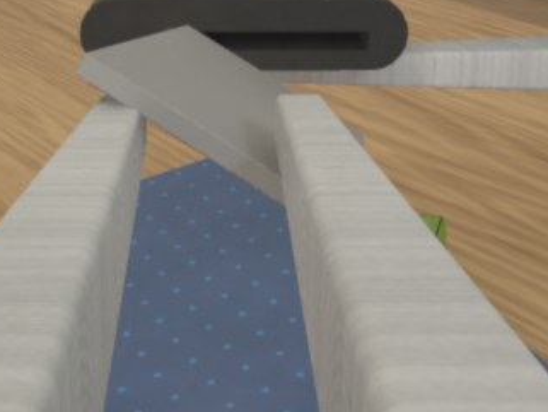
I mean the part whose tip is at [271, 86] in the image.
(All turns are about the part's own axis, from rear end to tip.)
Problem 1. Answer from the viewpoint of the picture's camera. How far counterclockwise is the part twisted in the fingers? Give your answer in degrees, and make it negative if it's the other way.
-31
